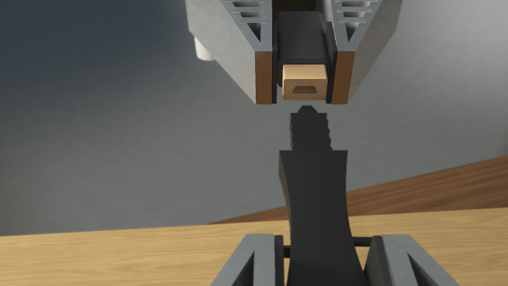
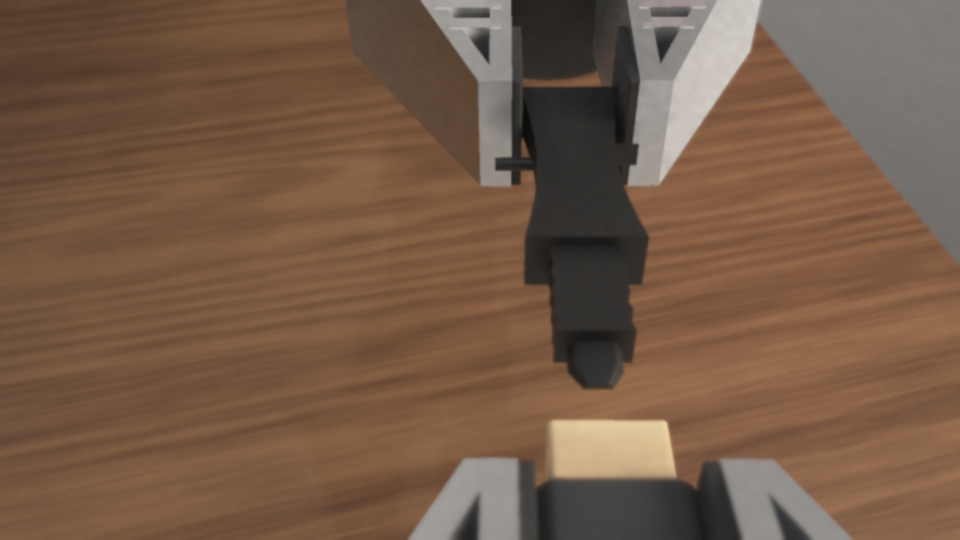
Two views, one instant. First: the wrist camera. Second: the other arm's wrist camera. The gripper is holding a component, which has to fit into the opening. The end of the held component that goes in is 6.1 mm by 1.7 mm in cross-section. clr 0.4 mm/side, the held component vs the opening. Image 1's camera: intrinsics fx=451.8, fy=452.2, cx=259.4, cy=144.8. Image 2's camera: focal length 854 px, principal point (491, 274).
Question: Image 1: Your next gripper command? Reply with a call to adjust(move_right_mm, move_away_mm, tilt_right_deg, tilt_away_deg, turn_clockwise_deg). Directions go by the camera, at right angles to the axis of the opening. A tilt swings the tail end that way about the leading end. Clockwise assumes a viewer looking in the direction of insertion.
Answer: adjust(0.0, 0.0, 0, 0, 0)
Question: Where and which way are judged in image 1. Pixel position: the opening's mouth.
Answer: (304, 89)
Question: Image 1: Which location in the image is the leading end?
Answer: (306, 106)
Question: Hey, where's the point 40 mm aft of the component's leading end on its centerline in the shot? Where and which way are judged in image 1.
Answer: (319, 238)
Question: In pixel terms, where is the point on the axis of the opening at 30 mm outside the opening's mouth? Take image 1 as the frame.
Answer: (313, 172)
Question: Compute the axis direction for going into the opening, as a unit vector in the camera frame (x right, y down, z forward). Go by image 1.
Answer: [0.01, -0.68, 0.73]
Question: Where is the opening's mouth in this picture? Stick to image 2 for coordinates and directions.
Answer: (604, 443)
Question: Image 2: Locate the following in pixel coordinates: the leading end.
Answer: (598, 387)
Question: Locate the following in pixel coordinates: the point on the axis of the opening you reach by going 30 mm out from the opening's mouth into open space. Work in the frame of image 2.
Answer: (583, 246)
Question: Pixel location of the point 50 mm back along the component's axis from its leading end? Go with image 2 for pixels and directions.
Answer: (570, 127)
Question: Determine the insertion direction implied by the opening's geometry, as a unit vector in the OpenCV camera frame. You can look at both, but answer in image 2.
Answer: [-0.01, 0.67, -0.74]
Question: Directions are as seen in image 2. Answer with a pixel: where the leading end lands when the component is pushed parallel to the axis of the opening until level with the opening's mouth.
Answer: (604, 443)
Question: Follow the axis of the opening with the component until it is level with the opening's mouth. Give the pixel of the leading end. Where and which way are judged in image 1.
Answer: (304, 89)
